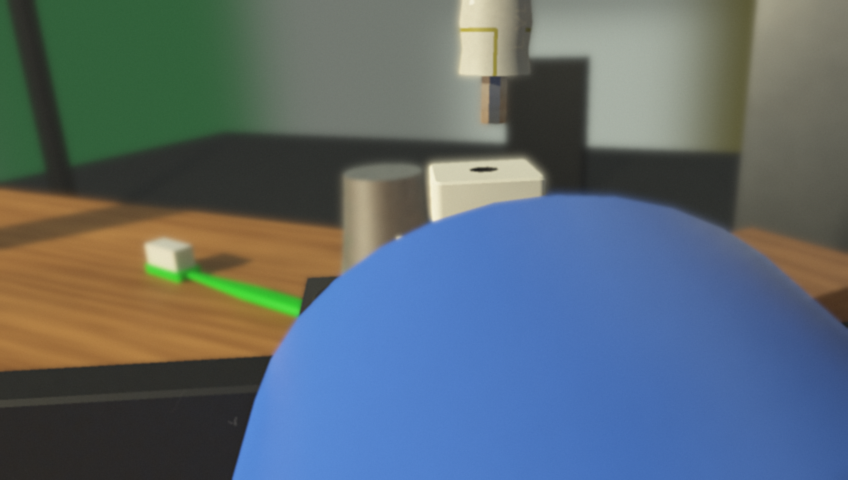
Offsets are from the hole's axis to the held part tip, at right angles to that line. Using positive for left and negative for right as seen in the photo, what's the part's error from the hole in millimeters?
-1.6 mm
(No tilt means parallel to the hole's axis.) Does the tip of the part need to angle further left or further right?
Further right
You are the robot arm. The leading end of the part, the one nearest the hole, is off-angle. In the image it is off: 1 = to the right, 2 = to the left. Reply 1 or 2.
2
